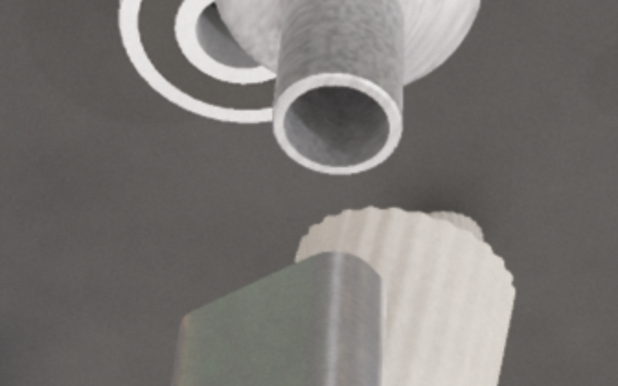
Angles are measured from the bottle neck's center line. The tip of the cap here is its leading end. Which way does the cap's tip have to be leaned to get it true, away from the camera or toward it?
Away
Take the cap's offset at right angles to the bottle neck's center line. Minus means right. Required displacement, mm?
7.0 mm
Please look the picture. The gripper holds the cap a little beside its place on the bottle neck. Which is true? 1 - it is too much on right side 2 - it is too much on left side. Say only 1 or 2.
1
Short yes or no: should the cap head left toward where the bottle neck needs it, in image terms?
Yes
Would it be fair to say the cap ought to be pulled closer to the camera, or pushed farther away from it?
pushed
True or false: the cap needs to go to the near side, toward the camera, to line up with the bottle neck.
False
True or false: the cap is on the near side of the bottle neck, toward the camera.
True
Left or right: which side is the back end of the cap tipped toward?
Left
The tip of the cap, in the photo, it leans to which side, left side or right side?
right
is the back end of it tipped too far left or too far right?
left
